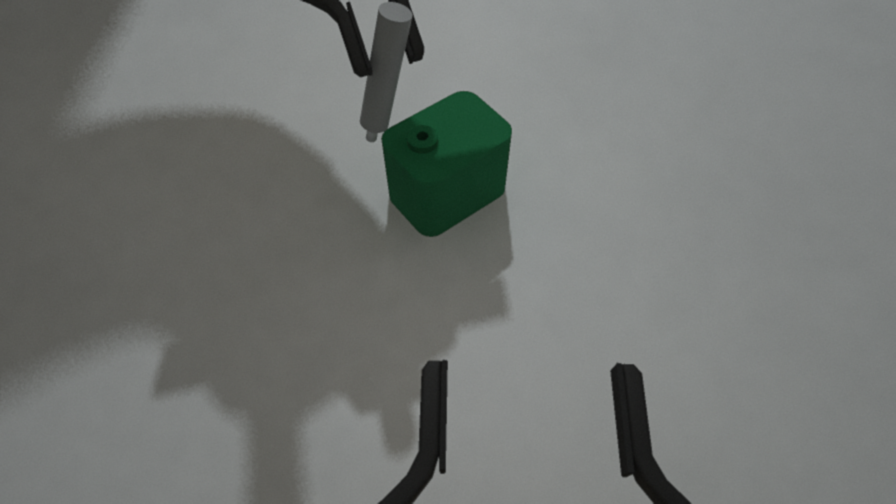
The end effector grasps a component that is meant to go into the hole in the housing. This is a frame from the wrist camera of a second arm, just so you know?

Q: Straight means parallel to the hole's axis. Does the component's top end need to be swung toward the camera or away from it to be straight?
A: The top end needs to be swung toward the camera.
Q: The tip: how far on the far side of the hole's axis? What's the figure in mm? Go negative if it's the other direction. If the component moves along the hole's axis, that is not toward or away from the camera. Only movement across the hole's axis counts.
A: -3.5
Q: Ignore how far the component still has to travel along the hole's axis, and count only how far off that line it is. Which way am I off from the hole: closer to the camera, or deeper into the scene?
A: Closer to the camera.
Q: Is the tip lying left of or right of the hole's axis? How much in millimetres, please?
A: 17.7 mm left
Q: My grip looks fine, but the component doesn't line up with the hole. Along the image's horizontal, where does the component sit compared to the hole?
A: To the left of it.
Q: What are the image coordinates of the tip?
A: (371, 138)
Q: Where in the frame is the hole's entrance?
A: (422, 135)
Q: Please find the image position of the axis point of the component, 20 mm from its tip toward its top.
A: (380, 91)
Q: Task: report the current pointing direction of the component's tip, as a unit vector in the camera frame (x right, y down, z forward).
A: [-0.24, 0.60, 0.76]
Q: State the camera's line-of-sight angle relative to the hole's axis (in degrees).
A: 44
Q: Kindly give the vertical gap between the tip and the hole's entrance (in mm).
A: 4.4
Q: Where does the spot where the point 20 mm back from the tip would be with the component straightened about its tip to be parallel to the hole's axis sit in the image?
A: (363, 93)
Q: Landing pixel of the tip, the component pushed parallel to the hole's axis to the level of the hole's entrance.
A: (372, 147)
